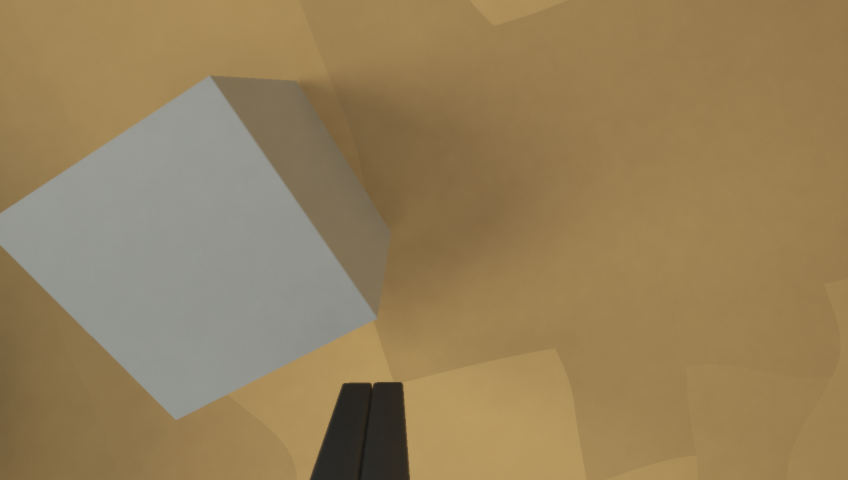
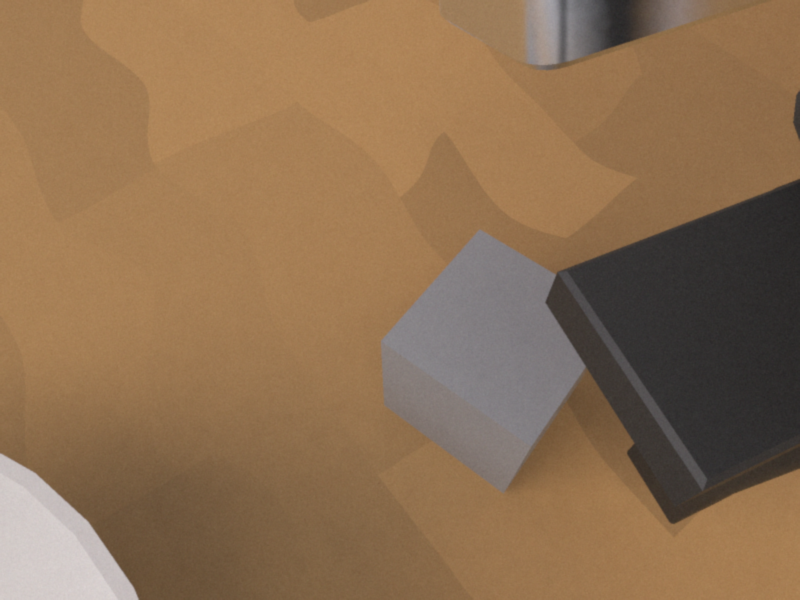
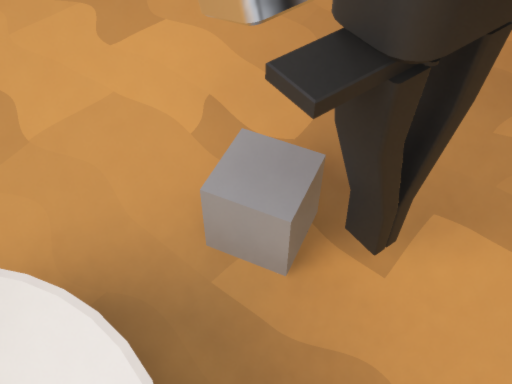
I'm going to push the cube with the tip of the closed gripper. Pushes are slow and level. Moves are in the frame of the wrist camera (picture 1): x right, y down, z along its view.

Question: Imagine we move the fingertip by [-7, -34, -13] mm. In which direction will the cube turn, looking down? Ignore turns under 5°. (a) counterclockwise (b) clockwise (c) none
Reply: a

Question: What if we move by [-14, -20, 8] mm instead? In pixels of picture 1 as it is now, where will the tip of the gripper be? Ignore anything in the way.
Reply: [324, 323]

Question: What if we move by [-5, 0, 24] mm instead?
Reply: [365, 380]

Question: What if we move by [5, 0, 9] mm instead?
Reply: [396, 400]
